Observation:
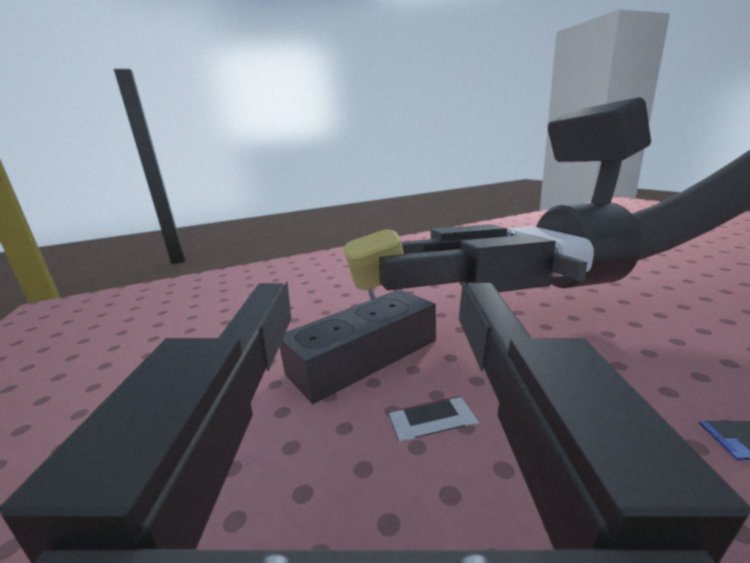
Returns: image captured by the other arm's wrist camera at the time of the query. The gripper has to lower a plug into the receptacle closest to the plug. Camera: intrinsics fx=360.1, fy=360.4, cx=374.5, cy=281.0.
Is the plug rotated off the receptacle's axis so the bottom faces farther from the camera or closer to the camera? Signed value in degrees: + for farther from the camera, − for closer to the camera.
15
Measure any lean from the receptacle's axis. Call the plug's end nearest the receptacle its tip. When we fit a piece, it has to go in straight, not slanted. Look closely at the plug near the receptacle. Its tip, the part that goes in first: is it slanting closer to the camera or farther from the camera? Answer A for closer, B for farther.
B
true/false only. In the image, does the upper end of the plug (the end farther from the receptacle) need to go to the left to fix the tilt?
false
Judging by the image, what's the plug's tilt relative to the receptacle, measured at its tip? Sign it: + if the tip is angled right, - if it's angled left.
8°
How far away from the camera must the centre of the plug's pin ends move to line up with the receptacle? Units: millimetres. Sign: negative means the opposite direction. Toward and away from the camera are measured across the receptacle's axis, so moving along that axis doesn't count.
-1.7
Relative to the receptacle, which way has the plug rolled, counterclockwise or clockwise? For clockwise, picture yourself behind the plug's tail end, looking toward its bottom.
Clockwise
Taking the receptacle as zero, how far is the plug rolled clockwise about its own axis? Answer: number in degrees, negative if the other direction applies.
23
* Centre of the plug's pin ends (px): [384, 294]
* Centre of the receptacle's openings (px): [382, 309]
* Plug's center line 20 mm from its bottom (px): [379, 273]
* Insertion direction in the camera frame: [0.07, 0.93, 0.36]
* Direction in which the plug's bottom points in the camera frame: [0.21, 0.78, 0.58]
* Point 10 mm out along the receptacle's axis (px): [381, 297]
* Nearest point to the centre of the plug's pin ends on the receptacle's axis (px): [381, 295]
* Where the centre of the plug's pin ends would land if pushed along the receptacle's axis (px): [385, 308]
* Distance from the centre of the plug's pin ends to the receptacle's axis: 2.8 mm
